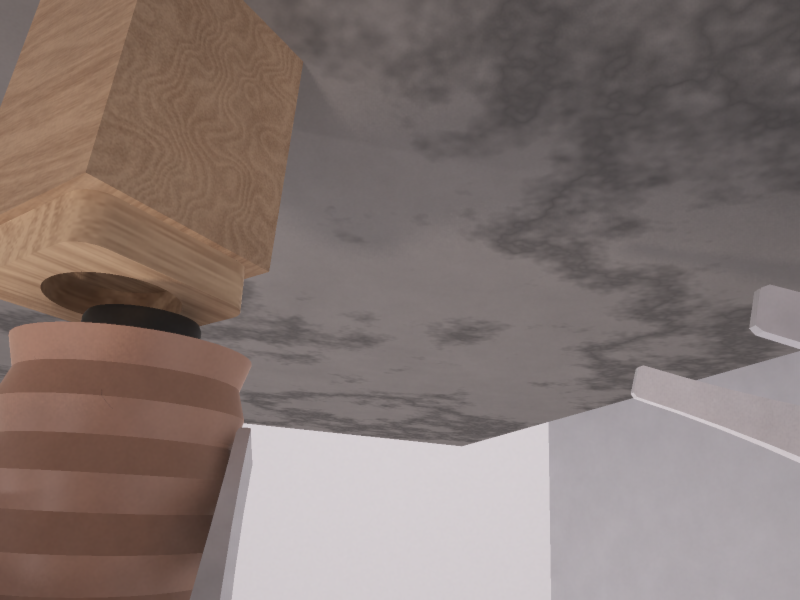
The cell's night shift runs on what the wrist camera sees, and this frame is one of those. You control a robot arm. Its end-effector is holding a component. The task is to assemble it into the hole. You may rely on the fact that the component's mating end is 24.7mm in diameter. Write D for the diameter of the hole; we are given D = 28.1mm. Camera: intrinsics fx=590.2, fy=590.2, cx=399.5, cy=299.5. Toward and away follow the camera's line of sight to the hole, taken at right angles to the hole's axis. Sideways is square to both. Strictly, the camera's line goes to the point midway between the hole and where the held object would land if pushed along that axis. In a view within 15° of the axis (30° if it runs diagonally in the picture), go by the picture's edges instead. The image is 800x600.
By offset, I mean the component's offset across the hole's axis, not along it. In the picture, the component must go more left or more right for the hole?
More left

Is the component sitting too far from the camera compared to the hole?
Yes

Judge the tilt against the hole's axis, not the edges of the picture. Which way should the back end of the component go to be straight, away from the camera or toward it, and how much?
Toward the camera, 5 degrees.

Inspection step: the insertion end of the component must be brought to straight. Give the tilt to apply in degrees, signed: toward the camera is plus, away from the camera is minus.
-5°
